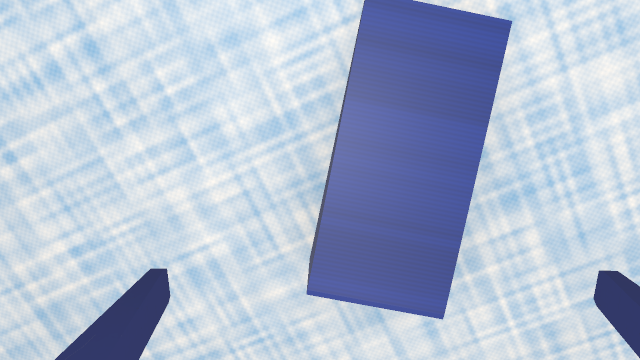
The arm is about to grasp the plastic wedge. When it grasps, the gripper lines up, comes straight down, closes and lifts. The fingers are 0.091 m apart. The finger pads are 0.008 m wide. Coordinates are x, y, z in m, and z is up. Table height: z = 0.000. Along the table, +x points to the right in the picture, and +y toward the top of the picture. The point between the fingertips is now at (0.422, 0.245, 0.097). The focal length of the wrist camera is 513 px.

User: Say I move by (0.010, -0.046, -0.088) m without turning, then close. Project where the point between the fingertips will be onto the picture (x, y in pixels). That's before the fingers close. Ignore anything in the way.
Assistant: (382, 269)

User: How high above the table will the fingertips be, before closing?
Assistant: 0.009 m

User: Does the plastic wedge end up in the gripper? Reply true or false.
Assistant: true

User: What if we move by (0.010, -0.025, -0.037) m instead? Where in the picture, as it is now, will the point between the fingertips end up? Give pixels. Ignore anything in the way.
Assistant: (398, 293)
